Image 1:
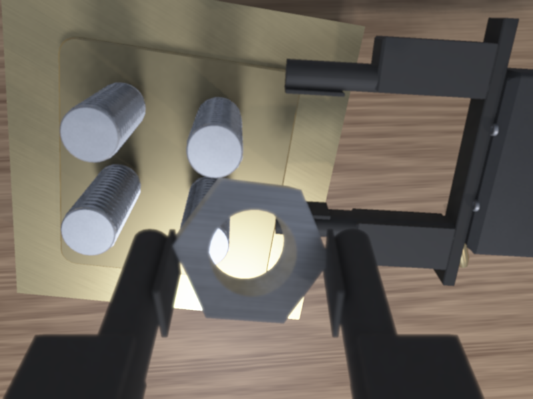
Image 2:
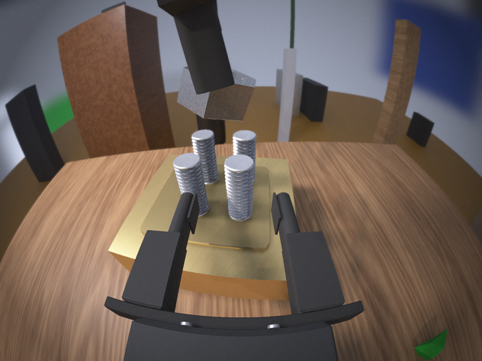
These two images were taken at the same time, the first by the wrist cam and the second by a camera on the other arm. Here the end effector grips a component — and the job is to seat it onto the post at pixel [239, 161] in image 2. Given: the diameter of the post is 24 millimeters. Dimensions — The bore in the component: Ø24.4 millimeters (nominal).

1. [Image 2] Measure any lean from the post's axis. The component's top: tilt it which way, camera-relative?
Away from the camera.
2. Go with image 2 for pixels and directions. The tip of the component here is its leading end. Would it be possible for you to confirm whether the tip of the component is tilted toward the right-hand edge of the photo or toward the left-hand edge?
It is tilted toward the left-hand edge.
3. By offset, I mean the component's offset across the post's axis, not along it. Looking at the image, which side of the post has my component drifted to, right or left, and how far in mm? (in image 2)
Left, 15.1 mm
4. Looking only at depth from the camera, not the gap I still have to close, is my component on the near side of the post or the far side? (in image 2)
It's on the near side.
